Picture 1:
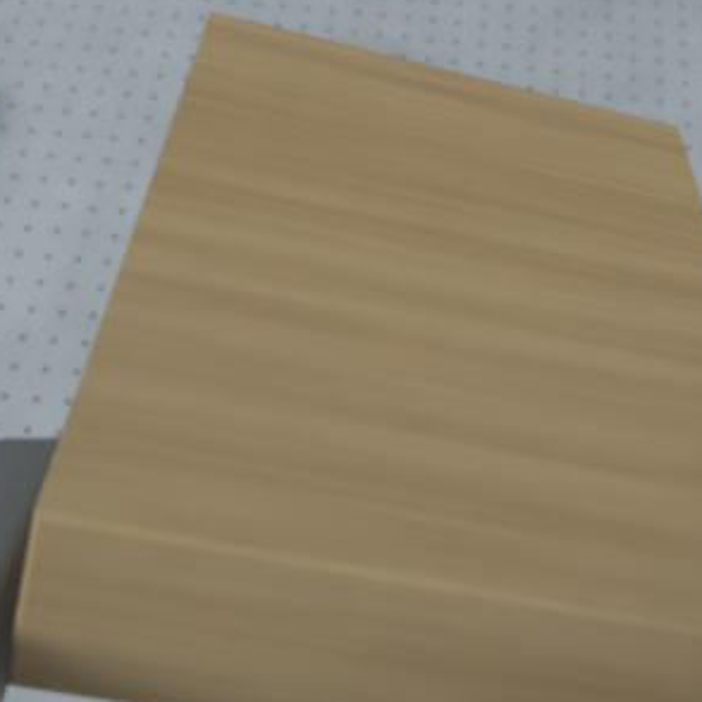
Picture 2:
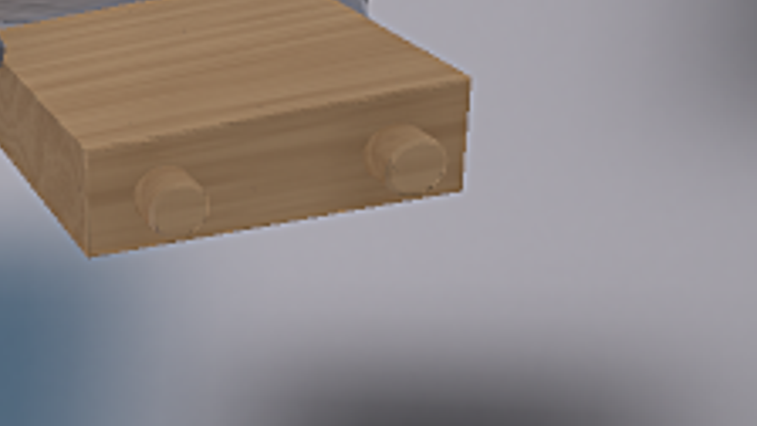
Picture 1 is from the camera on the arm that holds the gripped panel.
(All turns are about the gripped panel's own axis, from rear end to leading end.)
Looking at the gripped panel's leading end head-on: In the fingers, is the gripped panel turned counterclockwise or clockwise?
counterclockwise
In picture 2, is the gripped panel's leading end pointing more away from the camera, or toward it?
toward
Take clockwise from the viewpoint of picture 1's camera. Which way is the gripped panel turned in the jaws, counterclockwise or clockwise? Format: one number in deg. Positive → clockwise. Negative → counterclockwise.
16
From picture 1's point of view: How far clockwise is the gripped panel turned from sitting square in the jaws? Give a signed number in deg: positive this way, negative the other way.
16
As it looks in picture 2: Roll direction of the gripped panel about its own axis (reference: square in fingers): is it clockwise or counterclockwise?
counterclockwise
